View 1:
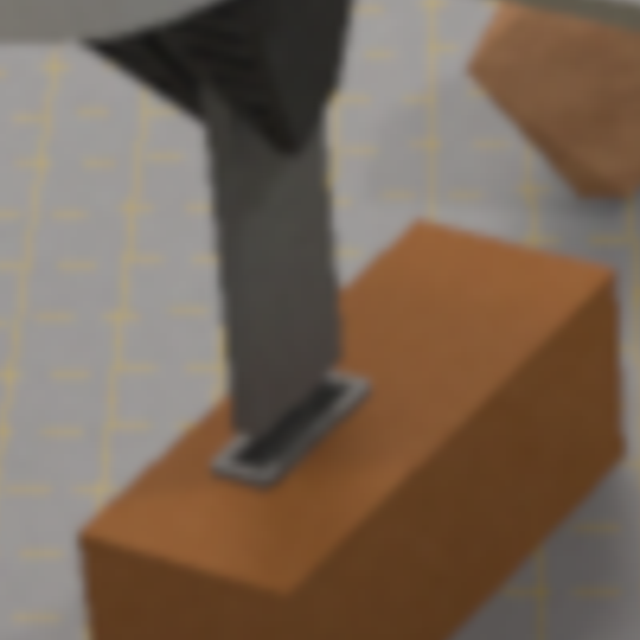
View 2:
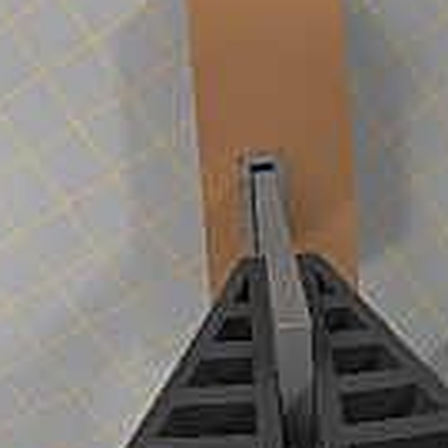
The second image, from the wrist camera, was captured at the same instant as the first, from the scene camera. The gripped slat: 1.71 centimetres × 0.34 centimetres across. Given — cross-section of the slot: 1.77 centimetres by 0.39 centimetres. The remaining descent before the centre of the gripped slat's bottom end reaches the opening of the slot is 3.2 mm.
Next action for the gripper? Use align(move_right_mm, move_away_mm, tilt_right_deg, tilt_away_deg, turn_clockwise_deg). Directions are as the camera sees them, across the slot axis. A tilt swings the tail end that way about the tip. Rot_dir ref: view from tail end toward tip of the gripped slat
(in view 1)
align(0.0, -0.1, 0, 0, 0)
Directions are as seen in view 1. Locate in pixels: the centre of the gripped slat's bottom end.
(288, 396)
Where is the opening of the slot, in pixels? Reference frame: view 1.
(291, 422)
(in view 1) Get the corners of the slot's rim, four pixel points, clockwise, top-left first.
(230, 460), (318, 377), (349, 386), (262, 468)
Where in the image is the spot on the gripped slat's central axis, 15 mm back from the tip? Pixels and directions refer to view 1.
(278, 276)
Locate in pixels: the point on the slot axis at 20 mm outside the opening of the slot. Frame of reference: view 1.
(276, 262)
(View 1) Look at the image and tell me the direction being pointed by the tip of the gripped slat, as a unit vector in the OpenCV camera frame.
[0.05, 0.84, 0.54]
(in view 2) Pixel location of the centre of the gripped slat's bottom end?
(266, 220)
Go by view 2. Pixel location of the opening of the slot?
(266, 215)
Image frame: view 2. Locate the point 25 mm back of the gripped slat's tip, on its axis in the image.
(276, 277)
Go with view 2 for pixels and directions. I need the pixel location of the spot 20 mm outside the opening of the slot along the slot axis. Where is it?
(272, 256)
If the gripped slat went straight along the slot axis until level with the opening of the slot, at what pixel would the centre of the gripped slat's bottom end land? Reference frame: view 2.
(265, 214)
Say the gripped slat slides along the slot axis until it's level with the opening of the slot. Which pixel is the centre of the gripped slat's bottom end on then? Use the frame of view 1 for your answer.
(291, 422)
